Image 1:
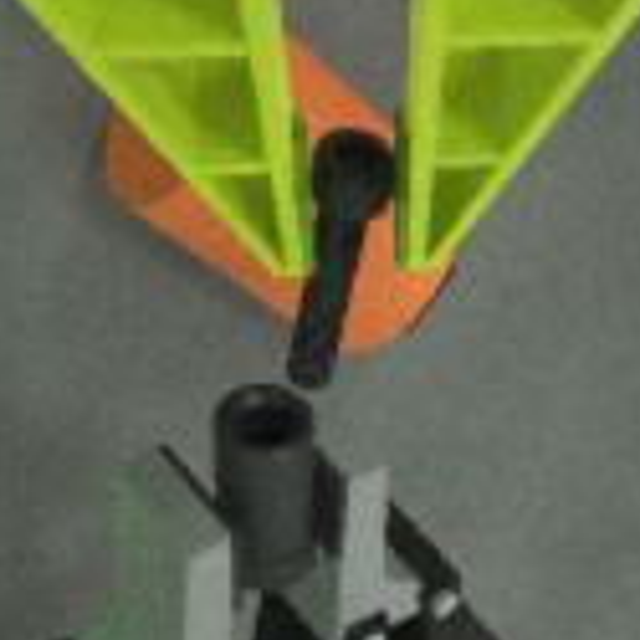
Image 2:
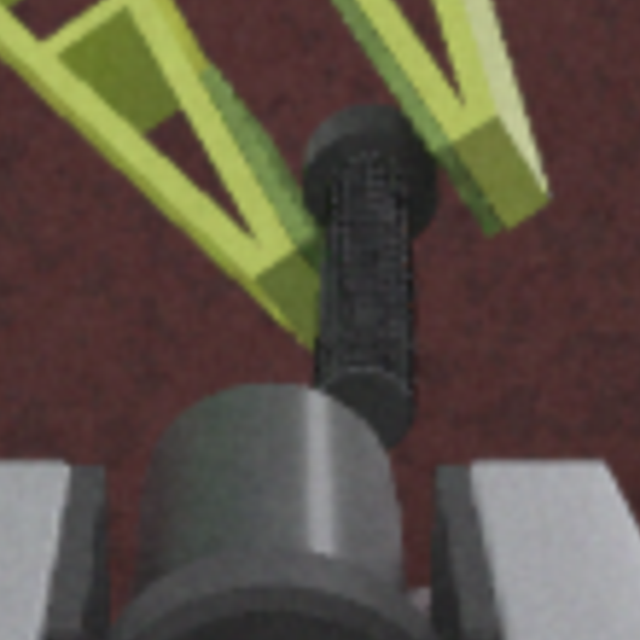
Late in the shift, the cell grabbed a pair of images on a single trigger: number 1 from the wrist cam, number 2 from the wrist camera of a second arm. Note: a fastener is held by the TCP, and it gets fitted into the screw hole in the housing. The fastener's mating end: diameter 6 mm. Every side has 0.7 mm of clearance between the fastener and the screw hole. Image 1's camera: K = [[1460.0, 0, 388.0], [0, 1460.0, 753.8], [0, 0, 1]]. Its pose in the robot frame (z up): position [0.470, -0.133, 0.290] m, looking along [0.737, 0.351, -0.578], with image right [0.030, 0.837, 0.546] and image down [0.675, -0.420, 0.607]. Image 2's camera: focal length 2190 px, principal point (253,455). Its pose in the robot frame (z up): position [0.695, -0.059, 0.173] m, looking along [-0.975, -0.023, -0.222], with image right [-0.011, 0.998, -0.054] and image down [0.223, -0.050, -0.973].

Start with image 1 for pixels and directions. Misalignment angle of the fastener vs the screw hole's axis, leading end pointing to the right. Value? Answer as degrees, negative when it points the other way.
-7
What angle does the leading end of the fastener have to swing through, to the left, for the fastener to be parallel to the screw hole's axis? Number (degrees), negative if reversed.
-7
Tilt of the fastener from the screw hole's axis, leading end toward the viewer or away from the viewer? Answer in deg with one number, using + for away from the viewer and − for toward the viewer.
4
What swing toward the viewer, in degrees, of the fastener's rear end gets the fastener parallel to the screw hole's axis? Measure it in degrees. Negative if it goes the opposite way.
-4
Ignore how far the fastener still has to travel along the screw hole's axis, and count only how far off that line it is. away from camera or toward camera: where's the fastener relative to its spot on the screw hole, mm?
away from camera, 1.4 mm
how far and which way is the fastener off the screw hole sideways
5.5 mm right
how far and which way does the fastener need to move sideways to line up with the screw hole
5.5 mm left
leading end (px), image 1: (308,375)
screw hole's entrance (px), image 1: (264,418)
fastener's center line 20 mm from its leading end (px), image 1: (335,255)
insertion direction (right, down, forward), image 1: [-0.08, 0.54, 0.84]
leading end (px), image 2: (362,413)
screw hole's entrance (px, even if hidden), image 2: (268,496)
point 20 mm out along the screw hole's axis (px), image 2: (266,355)
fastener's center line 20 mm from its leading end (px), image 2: (368,254)
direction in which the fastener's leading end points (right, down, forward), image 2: [-0.06, 0.52, -0.85]
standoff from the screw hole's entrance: 6.5 mm
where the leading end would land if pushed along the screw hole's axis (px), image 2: (368,462)
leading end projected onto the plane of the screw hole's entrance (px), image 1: (306,412)
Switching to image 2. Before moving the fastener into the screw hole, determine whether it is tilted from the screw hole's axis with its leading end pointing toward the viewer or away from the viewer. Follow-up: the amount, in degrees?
7° away
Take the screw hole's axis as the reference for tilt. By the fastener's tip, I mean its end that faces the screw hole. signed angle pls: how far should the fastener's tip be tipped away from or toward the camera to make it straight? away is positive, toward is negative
-7°
